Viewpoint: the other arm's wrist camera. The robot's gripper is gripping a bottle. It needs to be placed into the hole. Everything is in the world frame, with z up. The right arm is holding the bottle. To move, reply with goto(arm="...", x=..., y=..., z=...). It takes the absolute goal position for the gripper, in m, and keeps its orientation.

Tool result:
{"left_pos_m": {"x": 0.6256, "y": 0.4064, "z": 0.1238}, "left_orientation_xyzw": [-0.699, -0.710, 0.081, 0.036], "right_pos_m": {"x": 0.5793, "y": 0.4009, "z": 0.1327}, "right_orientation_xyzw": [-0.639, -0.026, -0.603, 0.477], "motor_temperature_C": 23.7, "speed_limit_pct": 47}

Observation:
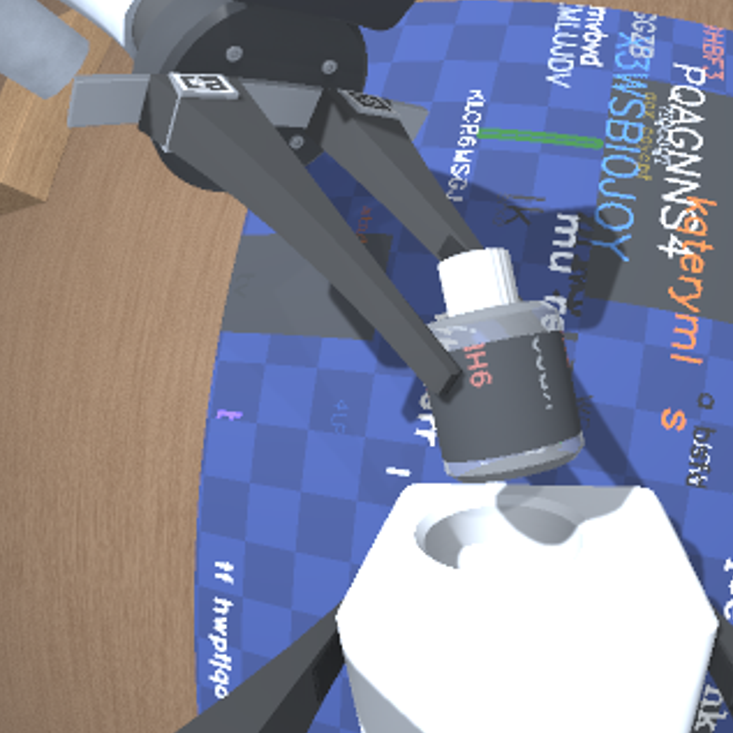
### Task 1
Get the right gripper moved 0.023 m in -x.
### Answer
goto(arm="right", x=0.5563, y=0.4009, z=0.1327)
